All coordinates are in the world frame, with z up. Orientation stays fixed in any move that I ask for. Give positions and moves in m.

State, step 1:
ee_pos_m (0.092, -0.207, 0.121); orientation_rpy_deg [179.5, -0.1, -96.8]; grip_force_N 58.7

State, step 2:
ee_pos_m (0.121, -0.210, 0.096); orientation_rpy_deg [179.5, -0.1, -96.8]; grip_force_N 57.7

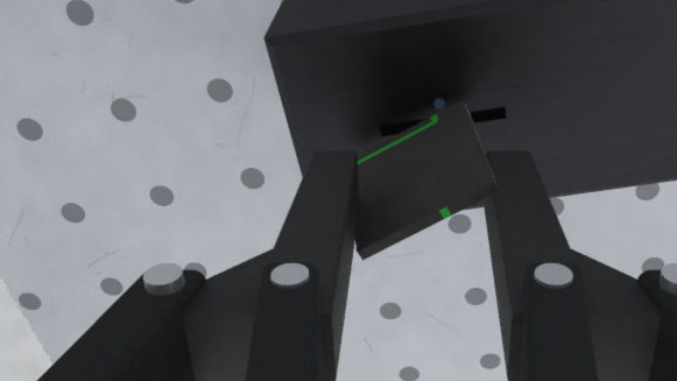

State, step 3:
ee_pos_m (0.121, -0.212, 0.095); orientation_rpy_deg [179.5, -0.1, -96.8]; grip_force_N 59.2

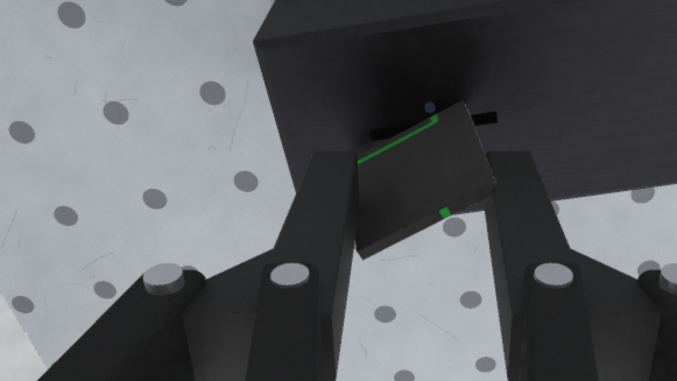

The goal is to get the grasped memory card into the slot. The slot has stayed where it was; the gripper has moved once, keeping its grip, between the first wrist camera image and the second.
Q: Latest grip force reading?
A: 59.2 N
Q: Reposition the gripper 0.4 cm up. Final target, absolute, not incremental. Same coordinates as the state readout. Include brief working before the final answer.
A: Now at (0.121, -0.212, 0.095)
Move by (0.000, 0.000, 0.004)
x: 0.121 + 0.000 = 0.121
y: -0.212 + 0.000 = -0.212
z: 0.095 + 0.004 = 0.099
So: (0.121, -0.212, 0.099)
